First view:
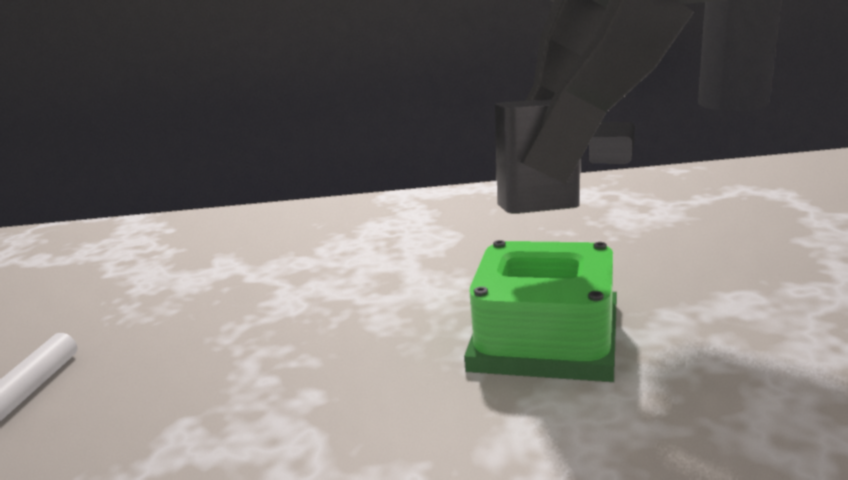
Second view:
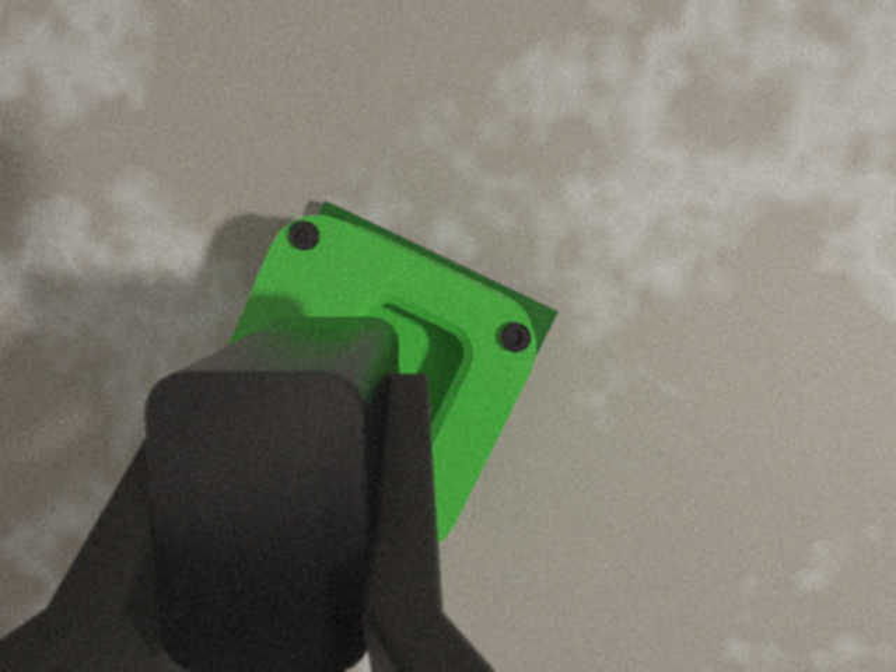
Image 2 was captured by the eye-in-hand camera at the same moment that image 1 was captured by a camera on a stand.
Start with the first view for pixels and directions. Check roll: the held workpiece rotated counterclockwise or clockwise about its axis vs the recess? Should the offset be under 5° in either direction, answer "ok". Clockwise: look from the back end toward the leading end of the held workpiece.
Counterclockwise
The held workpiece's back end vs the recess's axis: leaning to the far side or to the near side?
Far side
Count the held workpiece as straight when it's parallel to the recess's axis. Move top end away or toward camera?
toward
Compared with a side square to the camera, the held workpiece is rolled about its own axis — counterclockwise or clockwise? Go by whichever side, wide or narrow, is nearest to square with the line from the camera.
Counterclockwise
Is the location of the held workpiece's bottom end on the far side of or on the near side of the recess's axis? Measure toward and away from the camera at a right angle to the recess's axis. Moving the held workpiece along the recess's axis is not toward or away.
Near side
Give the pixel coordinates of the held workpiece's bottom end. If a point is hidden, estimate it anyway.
(537, 205)
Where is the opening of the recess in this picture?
(540, 264)
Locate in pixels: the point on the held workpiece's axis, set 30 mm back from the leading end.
(537, 128)
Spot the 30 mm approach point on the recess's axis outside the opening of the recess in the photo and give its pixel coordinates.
(538, 196)
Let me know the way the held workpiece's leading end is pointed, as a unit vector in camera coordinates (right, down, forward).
[0.06, 0.95, 0.31]
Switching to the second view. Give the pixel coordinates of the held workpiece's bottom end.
(334, 412)
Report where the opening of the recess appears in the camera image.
(388, 390)
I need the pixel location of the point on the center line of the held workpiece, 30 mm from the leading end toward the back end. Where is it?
(286, 488)
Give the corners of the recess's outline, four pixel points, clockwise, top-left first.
(372, 295), (470, 343), (403, 482), (309, 435)
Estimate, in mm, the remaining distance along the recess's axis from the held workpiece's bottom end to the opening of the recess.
27 mm
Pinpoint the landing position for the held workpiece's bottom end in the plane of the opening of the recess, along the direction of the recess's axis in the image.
(373, 382)
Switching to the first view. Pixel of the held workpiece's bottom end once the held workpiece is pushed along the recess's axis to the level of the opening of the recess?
(539, 267)
